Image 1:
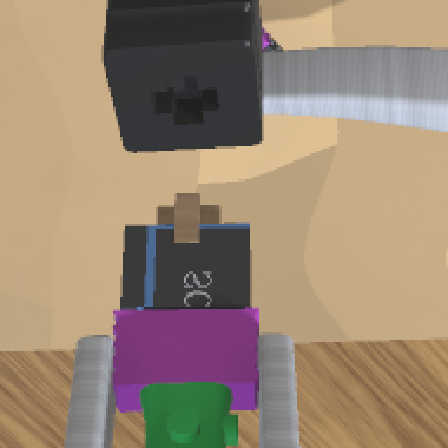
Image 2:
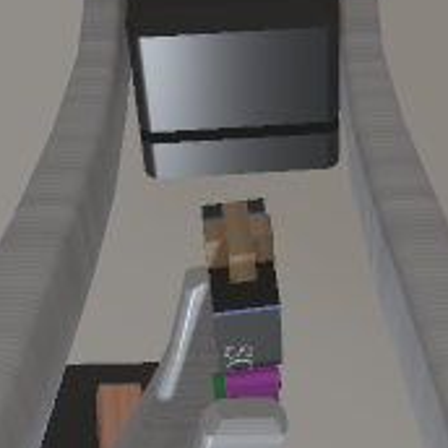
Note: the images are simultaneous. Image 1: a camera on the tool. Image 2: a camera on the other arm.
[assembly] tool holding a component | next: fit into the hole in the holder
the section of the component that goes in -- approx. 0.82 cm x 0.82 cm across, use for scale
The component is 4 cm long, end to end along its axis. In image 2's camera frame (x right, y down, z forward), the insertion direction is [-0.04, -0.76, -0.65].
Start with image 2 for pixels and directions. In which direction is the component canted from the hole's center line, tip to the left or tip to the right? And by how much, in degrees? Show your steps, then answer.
Tip at (237, 227)
30 mm back along its center line: (247, 365)
If it were straight, that would be at (247, 361)
The difference has a component of 0.1 px to the right
At about 7.44 px/mm, that's 0.1 / 7.44 = 0.0 mm
Its tail end leans asin(0.0 / 30) = 0° that way
=> 0 degrees
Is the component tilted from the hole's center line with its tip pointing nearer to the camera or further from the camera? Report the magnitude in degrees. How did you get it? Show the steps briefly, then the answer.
Tip at (237, 227)
30 mm back along its center line: (247, 365)
If it were straight, that would be at (247, 361)
The difference has a component of 4.1 px nearer to the camera
At about 6.77 px/mm, that's 4.1 / 6.77 = 0.6 mm
Its tail end leans asin(0.6 / 30) = 1° that way, so its tip points further from the camera
=> Further, 1 degree
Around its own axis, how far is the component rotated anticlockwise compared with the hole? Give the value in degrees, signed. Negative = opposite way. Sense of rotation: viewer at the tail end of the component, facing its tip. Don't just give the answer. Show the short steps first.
Across its tip, its midline runs from (205, 231) to (269, 223)
Matched to the hole, that would run from (205, 229) to (270, 225)
So it's rolled about 4° clockwise
=> -4
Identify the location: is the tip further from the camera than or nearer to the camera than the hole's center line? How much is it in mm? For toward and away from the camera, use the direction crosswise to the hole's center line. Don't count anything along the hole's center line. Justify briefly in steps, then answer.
Image 2: tip at (237, 227), hole at (238, 100)
Image 1: tip at (189, 212), hole at (185, 101)
Let g be the gap along the axis, d the offset away from image 2's camera, and s the offset to the right in image 2
s ≈ -1.1 mm
In image 2 it looks 15.0 mm out along the axis: 0.65 g - 0.76 d = 15.0
In image 1 it looks 1.2 mm across the axis (right is positive): -0.99 d + 0.14 s = 1.2
Solving: g = 21.5 mm, d = -1.4 mm
=> Nearer, 1.4 mm
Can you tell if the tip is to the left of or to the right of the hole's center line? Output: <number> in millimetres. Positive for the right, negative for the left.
-1.1
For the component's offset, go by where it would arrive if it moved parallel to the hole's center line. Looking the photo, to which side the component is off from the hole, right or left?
Left
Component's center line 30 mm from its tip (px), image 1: (186, 409)
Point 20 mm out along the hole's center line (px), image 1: (180, 209)
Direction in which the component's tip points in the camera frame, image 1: [0.01, -0.81, 0.58]
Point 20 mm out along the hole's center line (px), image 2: (245, 209)
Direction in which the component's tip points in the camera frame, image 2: [-0.04, -0.77, -0.63]
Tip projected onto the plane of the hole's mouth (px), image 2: (229, 111)
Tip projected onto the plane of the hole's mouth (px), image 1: (193, 95)
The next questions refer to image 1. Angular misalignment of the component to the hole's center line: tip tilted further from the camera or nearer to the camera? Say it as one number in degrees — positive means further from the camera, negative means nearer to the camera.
0
